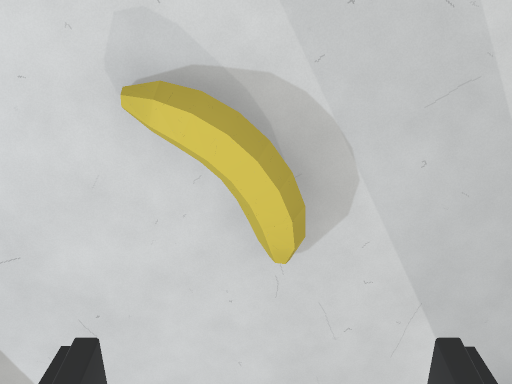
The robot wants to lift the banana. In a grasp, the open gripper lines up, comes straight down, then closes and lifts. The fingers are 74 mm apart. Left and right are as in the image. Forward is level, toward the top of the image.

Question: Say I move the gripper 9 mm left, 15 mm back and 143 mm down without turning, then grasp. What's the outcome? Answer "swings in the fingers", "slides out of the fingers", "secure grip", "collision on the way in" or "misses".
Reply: secure grip

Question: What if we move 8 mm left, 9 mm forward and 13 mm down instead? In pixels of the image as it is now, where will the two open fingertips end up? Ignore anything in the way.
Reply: [82, 298] and [386, 298]

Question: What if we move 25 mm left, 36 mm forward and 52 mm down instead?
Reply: [53, 138] and [306, 137]

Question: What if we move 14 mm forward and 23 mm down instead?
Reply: [123, 258] and [410, 257]

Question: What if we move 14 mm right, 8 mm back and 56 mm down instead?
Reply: [197, 258] and [417, 258]

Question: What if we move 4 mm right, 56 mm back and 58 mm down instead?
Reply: [176, 362] and [370, 362]
